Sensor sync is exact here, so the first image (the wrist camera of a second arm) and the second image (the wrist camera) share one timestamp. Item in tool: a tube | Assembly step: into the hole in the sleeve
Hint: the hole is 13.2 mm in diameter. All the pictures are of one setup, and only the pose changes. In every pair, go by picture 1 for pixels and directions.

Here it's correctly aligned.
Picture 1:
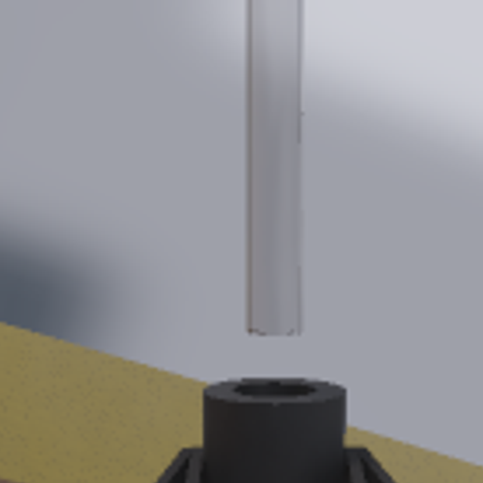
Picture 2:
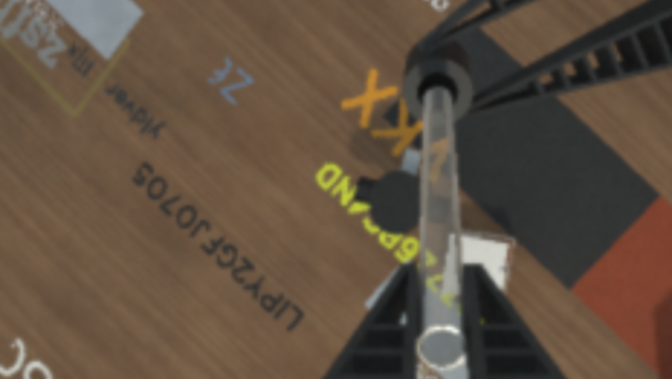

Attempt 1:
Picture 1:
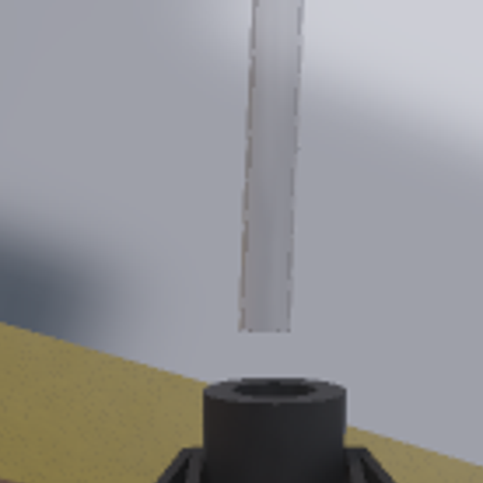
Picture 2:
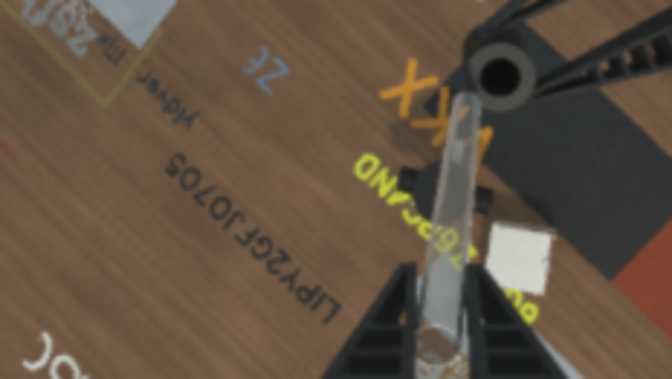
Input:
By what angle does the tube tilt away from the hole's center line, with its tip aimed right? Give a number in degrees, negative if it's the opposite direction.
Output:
-2
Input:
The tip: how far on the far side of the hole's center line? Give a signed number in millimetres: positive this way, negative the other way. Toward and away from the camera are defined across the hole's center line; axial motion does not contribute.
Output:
13
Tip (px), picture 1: (264, 330)

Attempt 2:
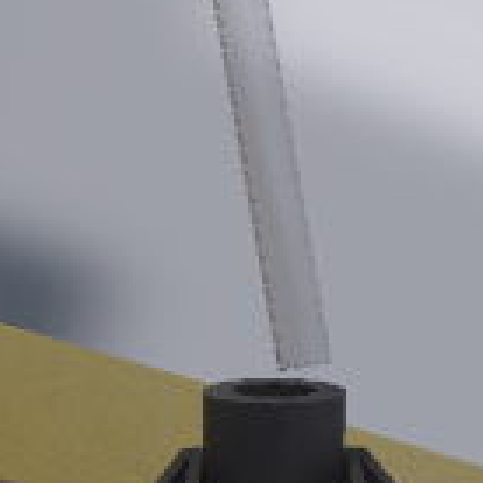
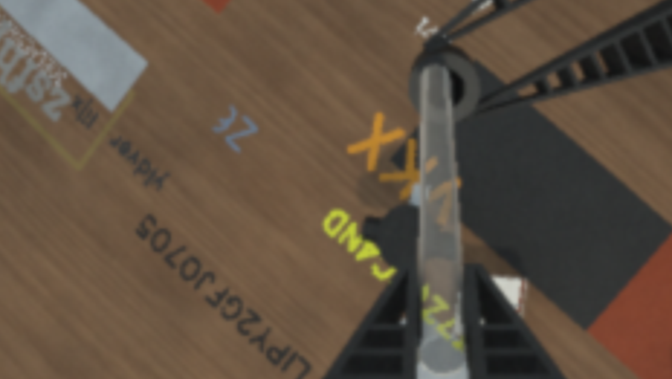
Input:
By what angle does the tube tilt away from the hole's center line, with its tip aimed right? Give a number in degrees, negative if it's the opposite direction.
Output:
10
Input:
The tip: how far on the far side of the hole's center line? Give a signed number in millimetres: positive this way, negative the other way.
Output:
1
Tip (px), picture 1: (305, 365)
